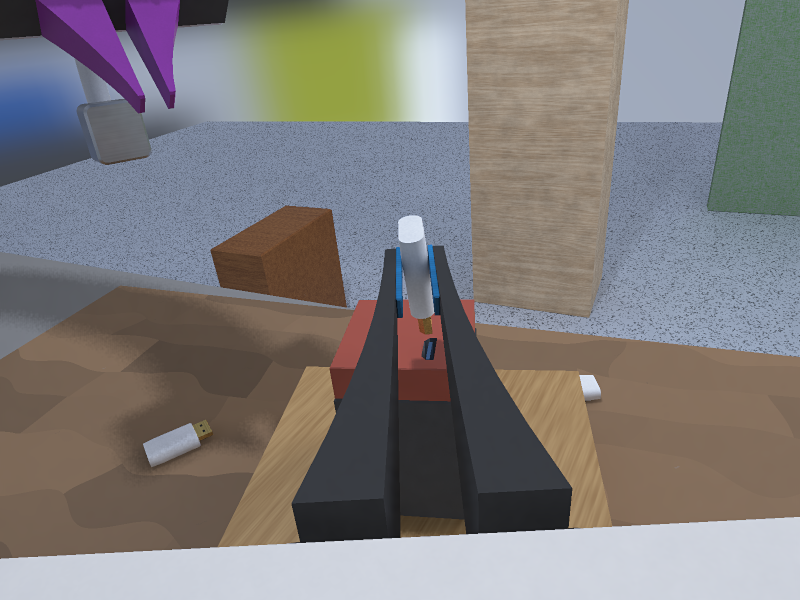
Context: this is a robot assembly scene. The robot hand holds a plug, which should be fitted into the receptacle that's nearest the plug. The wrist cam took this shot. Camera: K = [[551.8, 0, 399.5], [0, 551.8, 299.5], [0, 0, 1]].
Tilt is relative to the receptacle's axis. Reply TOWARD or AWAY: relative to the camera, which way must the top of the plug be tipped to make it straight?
AWAY
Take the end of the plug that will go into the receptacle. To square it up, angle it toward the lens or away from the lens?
Toward the lens
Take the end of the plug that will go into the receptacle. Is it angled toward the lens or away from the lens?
Away from the lens
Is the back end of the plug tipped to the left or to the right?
left
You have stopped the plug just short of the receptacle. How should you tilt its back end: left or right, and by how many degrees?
Right, 4°
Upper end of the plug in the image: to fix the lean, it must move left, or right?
right
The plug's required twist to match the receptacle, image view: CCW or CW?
CW
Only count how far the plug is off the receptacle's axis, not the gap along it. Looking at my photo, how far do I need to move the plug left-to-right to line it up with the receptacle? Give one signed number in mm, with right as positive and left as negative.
+0.6 mm
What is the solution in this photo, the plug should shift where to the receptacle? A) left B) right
B
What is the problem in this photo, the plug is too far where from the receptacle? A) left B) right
A
